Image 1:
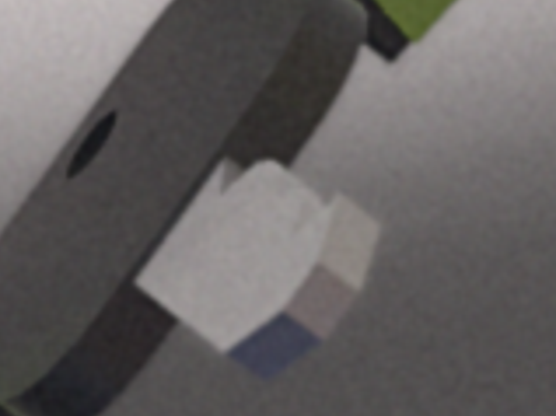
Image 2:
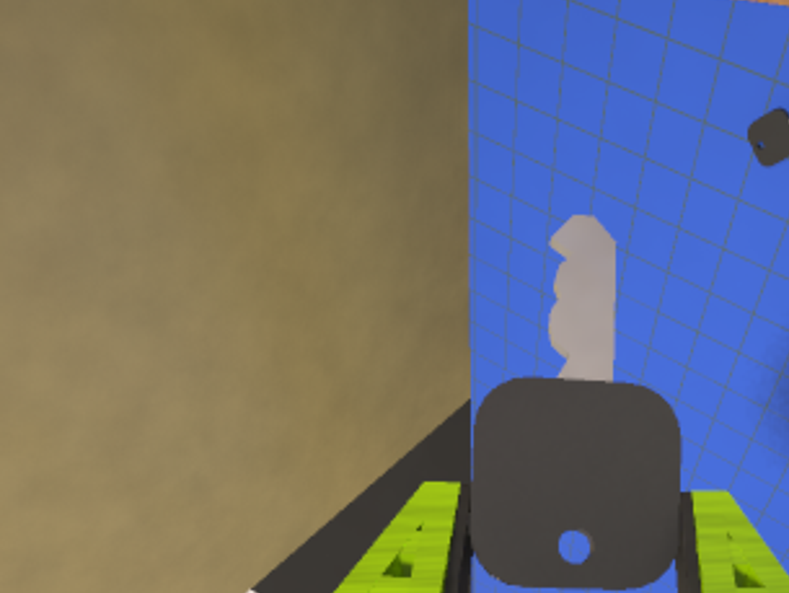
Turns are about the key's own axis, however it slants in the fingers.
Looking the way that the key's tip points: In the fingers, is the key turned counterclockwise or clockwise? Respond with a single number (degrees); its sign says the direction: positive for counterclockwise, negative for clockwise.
-7
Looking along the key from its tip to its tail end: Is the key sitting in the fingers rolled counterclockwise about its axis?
Yes
